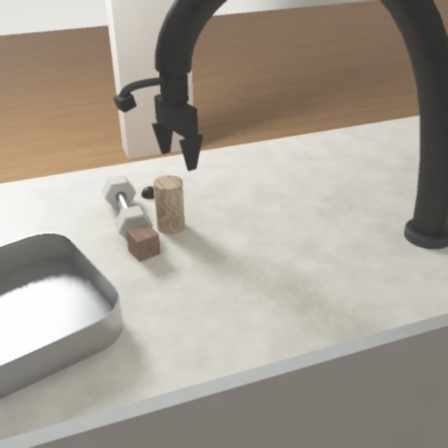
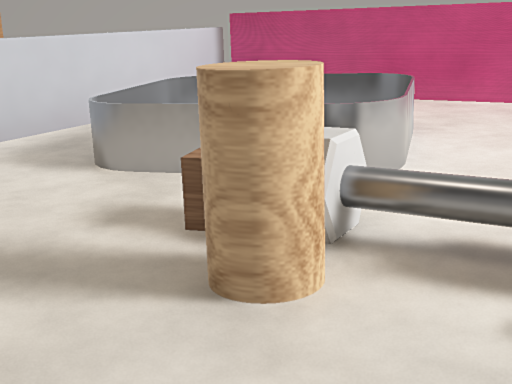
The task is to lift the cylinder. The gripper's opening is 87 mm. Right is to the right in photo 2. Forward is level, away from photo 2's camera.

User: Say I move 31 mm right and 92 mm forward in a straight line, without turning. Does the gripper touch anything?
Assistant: No
